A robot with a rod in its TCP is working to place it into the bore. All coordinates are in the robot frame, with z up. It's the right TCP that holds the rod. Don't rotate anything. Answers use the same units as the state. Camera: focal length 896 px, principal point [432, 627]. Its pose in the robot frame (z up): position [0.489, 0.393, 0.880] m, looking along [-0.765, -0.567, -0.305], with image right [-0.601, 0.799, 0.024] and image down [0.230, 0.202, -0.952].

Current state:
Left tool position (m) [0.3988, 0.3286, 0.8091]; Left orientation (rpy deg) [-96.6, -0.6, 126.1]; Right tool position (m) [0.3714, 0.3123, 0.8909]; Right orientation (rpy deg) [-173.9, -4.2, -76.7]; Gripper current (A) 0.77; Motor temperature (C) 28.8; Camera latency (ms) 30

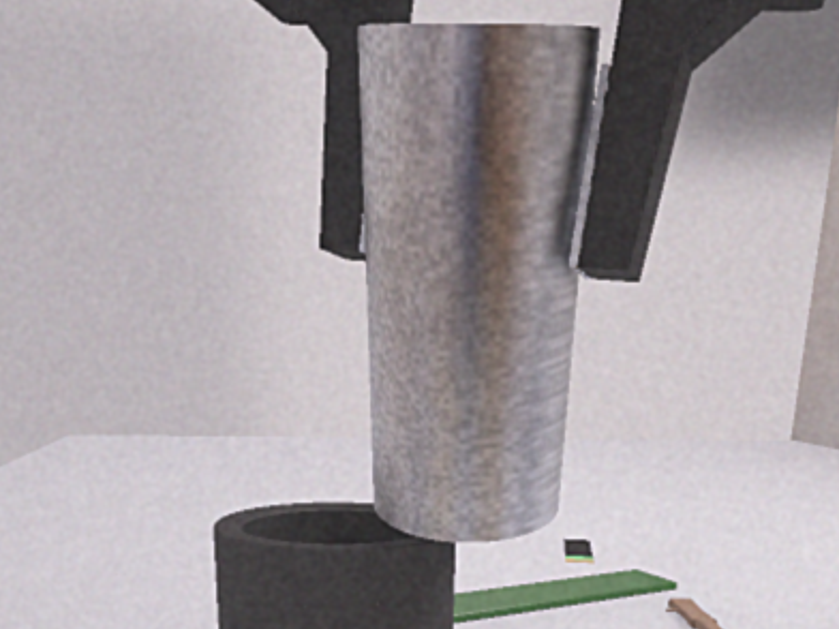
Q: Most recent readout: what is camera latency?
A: 30 ms
